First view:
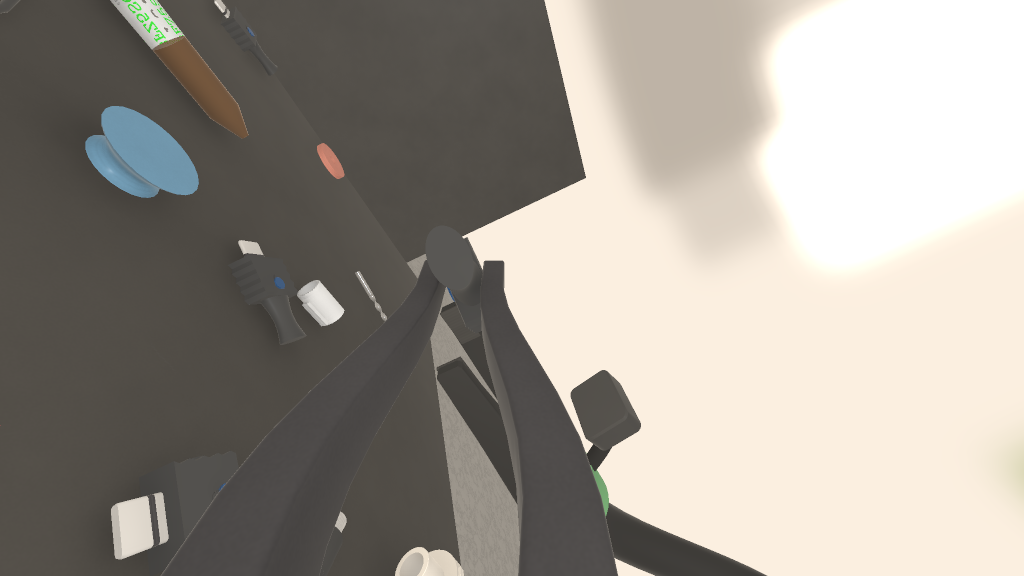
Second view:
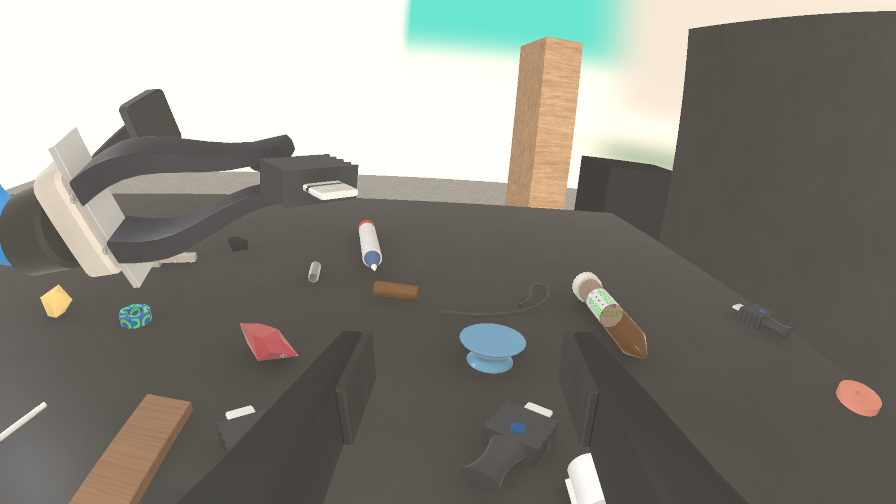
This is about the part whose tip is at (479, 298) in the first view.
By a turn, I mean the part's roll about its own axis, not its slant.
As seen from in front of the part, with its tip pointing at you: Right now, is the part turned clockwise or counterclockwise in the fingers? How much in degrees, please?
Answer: 24° clockwise
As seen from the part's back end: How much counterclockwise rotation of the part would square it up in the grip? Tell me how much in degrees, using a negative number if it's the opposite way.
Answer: -24
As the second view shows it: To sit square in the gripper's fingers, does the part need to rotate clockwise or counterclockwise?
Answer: counterclockwise
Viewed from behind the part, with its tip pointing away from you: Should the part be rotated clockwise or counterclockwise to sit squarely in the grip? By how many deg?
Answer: 24° clockwise
